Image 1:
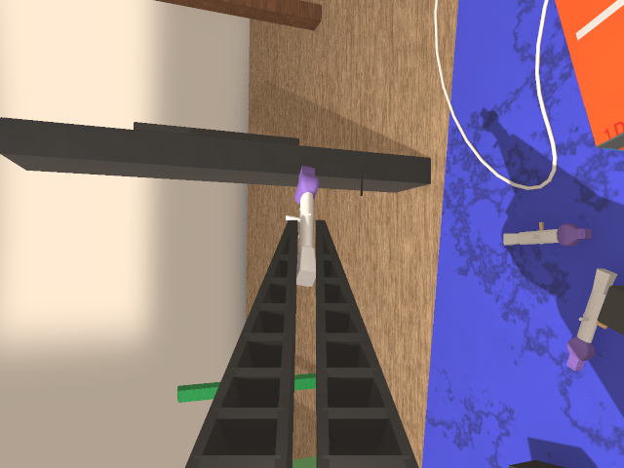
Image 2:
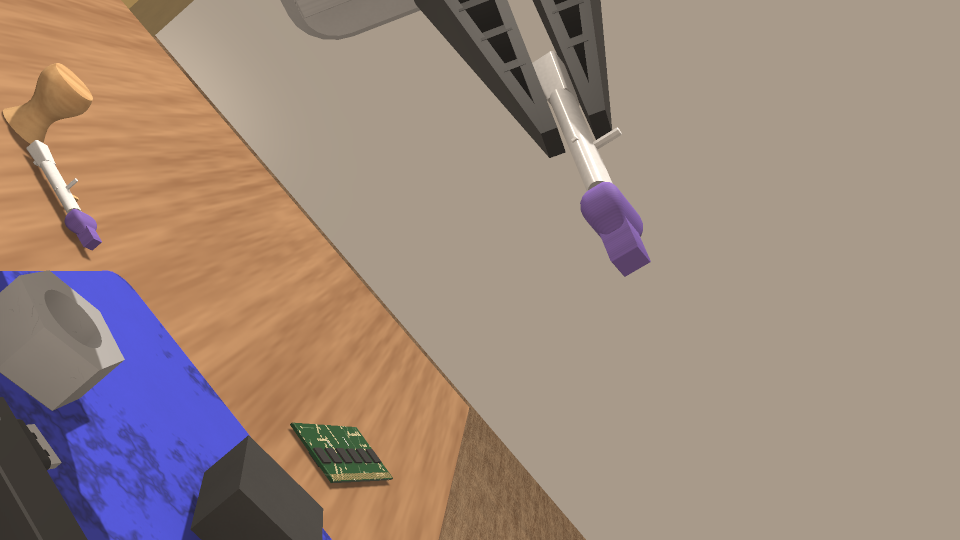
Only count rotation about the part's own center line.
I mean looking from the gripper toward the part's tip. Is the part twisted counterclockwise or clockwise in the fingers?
Clockwise
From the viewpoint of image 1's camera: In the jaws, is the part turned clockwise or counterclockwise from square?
Clockwise
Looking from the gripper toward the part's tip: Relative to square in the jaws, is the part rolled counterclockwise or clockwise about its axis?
Clockwise
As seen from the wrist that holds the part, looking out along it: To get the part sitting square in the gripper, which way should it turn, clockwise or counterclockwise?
Counterclockwise
